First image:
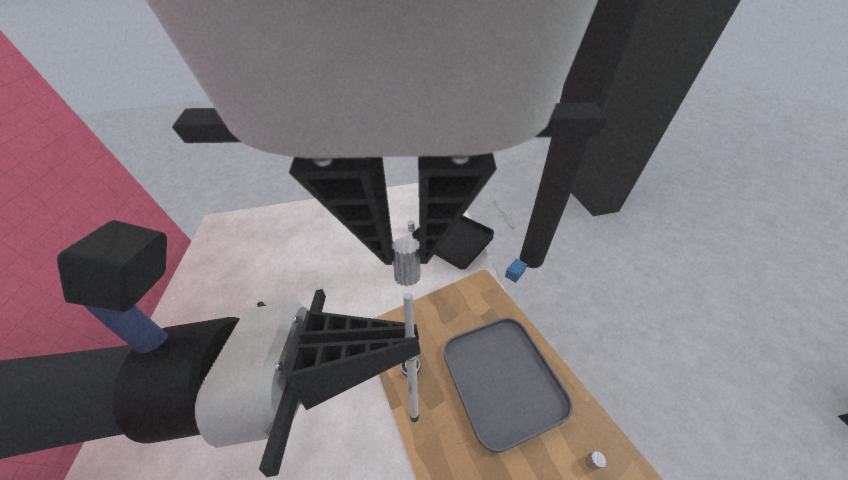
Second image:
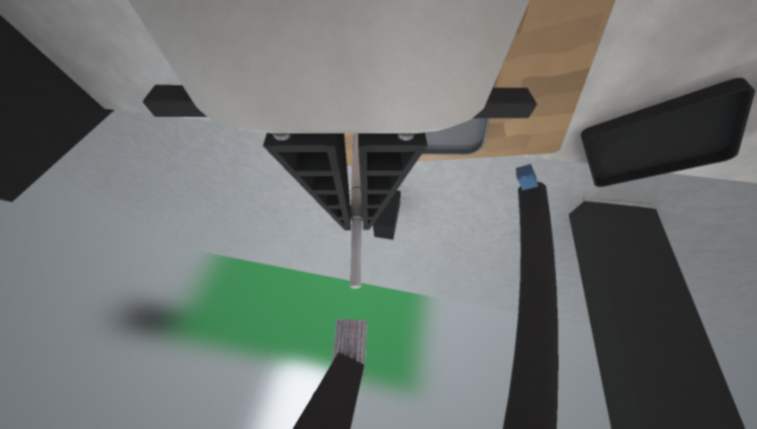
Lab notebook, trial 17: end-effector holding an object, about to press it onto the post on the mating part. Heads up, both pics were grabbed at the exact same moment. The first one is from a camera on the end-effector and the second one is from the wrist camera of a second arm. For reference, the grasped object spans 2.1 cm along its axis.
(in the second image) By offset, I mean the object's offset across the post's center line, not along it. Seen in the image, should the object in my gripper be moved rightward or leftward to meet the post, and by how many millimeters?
Rightward, 1 mm

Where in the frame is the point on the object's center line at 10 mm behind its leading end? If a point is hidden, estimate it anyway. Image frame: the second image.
(349, 344)

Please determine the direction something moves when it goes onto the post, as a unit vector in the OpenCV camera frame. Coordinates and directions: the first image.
[0.01, 0.85, 0.53]

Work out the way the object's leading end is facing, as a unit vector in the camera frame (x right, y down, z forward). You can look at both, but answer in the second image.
[0.04, -0.90, 0.44]

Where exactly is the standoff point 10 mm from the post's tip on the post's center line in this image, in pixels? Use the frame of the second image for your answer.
(355, 309)

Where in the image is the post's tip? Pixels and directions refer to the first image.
(407, 295)

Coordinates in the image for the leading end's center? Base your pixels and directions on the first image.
(407, 276)

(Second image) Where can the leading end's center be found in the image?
(351, 320)

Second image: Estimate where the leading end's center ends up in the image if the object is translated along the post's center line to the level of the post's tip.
(352, 287)

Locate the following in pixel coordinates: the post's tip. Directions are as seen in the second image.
(355, 287)

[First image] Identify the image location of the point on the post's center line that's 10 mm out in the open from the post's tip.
(407, 282)

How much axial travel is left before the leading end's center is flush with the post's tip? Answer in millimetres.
15 mm

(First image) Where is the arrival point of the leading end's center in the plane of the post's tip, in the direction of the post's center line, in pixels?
(408, 297)

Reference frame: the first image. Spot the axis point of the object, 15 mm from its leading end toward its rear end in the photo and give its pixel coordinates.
(406, 254)
